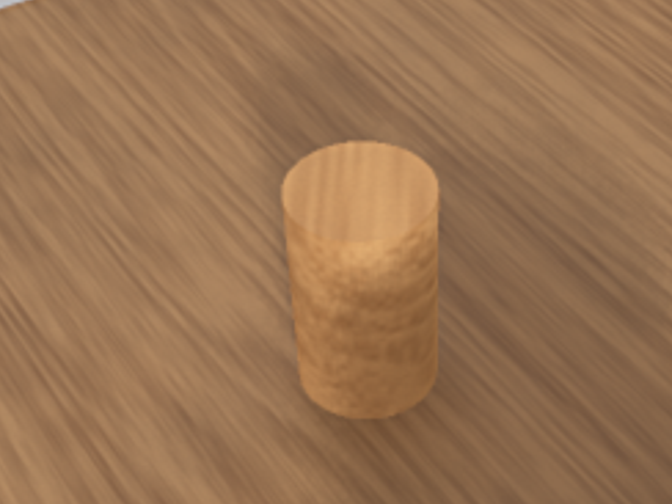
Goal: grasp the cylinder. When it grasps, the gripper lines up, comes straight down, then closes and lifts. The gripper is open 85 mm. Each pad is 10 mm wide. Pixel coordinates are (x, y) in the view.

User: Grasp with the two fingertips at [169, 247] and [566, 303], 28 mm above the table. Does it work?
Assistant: Yes.
